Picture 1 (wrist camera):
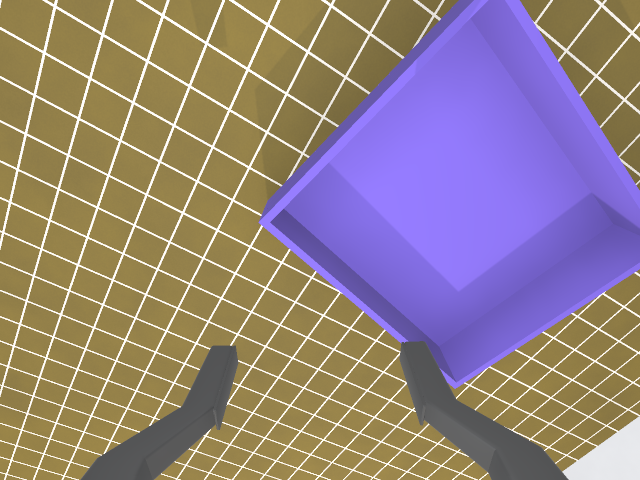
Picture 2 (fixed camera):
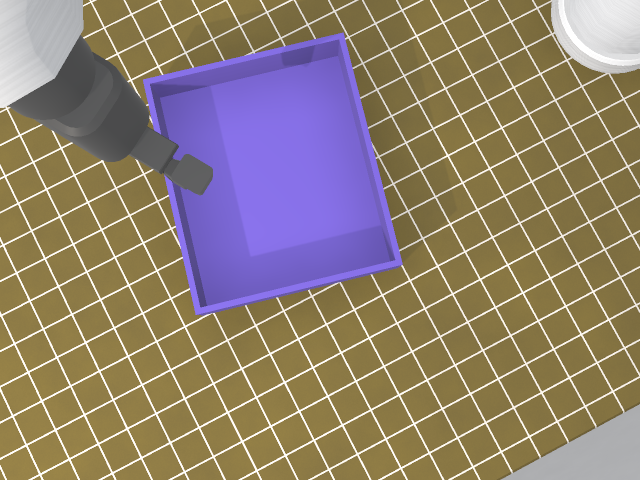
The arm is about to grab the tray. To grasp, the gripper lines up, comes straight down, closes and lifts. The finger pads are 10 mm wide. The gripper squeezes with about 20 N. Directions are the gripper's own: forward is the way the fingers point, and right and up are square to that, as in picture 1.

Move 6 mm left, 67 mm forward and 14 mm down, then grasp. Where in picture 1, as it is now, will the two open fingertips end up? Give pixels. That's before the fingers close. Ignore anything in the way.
(251, 295) and (363, 293)

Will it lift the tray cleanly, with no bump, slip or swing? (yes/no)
no
